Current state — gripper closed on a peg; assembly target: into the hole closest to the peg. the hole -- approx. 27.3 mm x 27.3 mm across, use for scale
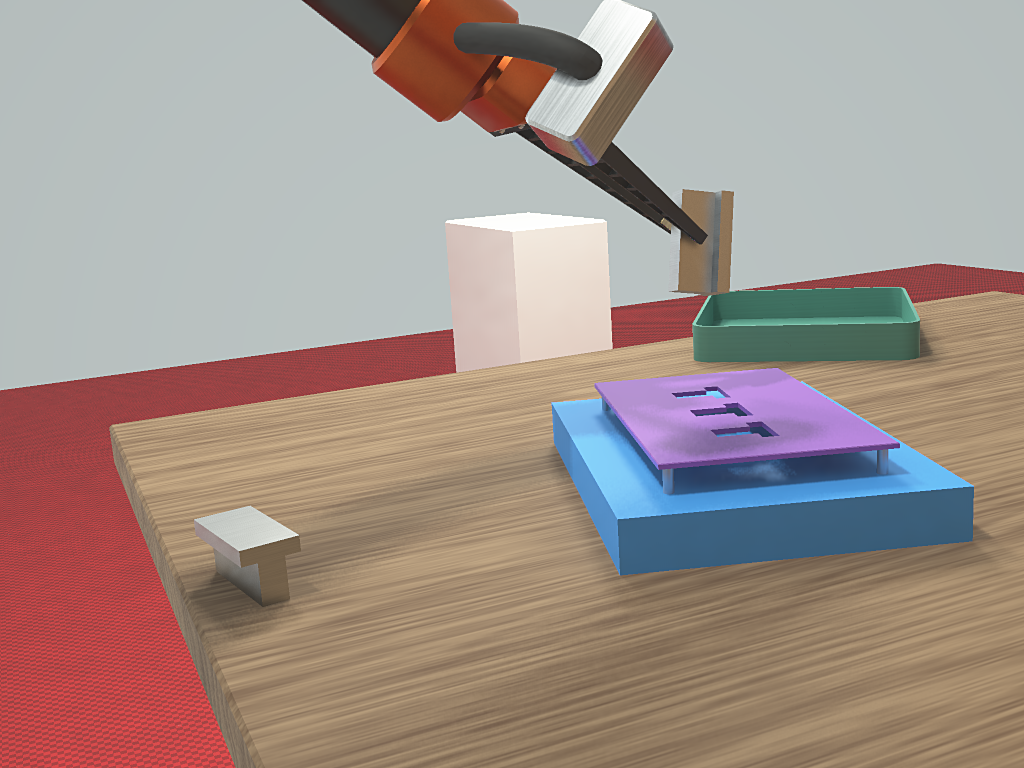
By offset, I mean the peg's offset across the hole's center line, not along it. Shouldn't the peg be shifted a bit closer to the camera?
Yes
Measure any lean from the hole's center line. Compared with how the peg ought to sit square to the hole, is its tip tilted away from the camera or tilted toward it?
Toward it
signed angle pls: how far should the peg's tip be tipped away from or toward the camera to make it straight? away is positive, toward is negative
+14°
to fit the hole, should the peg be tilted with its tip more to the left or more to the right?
right
